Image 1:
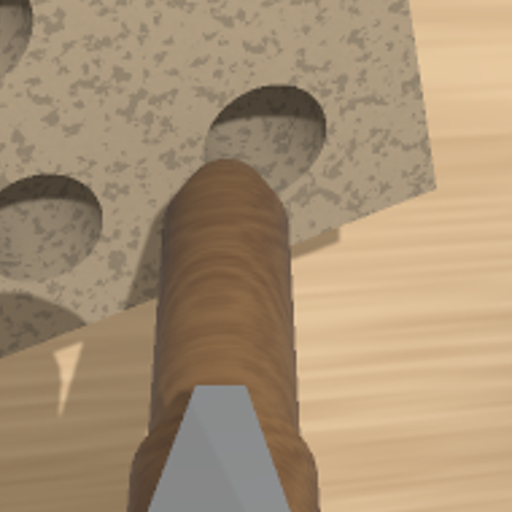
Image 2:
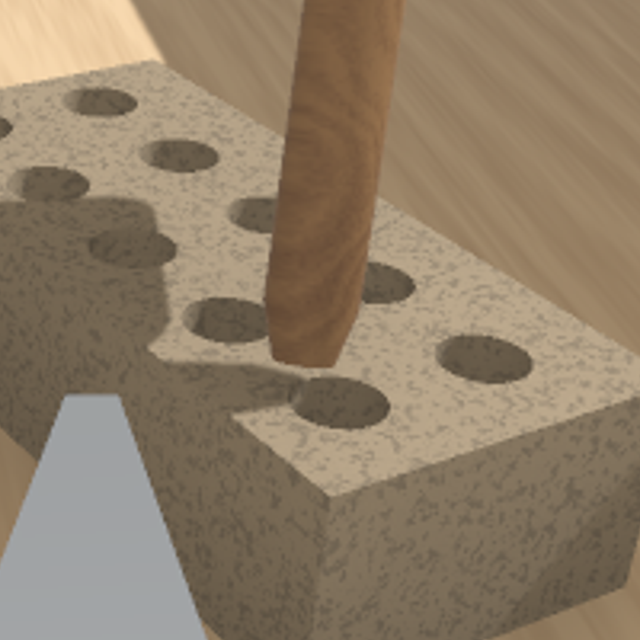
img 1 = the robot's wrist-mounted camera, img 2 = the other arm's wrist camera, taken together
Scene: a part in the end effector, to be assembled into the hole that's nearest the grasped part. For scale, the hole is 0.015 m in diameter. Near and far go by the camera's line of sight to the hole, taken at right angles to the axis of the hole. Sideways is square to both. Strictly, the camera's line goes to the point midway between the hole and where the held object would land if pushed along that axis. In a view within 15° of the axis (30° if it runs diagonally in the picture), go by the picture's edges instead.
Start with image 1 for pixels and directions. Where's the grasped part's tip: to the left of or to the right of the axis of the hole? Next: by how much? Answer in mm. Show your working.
Tip at [226, 195], hole at [265, 142]
Gap along the axis ≈ 3.9 mm
Pushed straight in, it lands at [215, 176]
Its miss has a component of 59.8 px left
Scale that way ≈ 8.76 px/mm
Offset = 59.8 / 8.76 = 6.8 mm
Answer: left, 6.8 mm

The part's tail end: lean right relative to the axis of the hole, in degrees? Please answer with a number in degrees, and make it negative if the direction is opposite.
-12

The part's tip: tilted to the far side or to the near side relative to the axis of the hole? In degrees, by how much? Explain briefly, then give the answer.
Tip at [226, 195]
30 mm back along its center line: [224, 331]
If it were straight, that would be at [314, 363]
The difference has a component of 59.2 px to the near side
At about 6.96 px/mm, that's 59.2 / 6.96 = 8.5 mm
Its tail end leans asin(8.5 / 30) = 16° that way, so its tip points to the far side
Answer: far side, 16 degrees

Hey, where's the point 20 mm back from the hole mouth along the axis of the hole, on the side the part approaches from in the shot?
[324, 245]

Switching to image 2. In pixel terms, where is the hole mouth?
[338, 402]

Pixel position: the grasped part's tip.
[303, 362]

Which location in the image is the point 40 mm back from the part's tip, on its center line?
[343, 79]

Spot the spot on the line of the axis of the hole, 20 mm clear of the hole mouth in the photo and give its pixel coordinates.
[356, 278]

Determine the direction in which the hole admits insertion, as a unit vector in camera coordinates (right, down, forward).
[-0.04, 0.80, 0.59]

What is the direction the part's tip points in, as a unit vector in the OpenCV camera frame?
[-0.10, 0.95, 0.28]

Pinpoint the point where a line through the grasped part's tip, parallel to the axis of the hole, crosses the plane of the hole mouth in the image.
[300, 385]
